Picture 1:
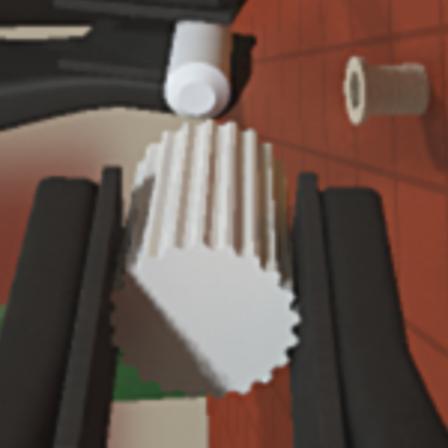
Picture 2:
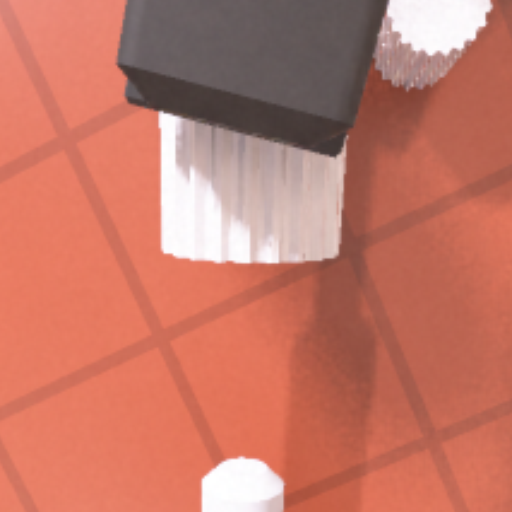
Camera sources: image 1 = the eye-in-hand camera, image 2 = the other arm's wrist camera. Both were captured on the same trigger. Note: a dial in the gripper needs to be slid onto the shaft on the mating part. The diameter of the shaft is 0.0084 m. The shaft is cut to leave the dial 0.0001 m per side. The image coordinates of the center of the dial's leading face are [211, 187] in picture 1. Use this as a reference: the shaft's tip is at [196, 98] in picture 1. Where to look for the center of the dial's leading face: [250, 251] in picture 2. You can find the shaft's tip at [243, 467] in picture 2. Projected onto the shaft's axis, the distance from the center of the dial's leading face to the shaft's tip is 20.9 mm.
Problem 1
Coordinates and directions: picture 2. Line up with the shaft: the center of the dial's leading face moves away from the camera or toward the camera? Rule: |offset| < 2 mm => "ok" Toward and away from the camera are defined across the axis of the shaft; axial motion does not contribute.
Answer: Toward
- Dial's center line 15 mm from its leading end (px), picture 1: [205, 276]
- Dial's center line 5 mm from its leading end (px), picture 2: [251, 195]
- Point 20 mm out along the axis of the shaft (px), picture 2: [249, 264]
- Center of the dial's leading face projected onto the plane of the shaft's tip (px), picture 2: [244, 457]
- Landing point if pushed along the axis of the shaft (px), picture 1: [216, 99]
